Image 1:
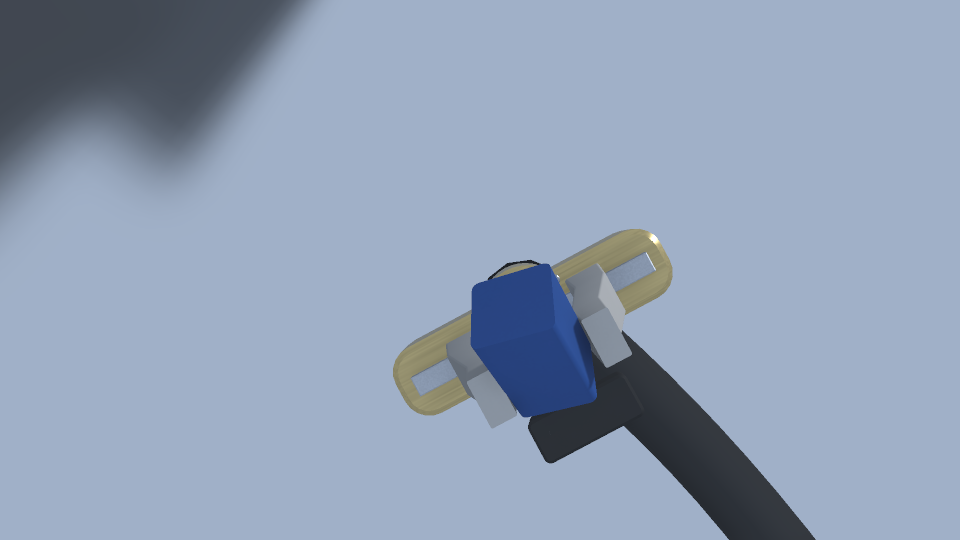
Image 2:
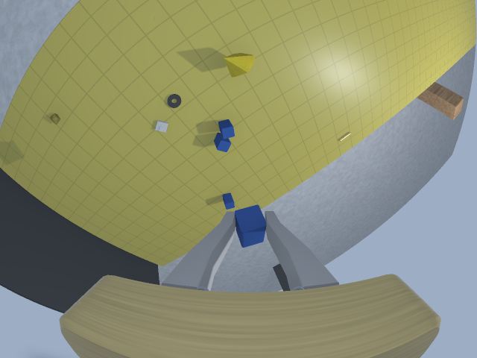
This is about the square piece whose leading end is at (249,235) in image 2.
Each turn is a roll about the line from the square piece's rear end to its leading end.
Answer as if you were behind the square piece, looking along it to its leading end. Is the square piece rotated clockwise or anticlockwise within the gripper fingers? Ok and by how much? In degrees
anticlockwise, 18.5°
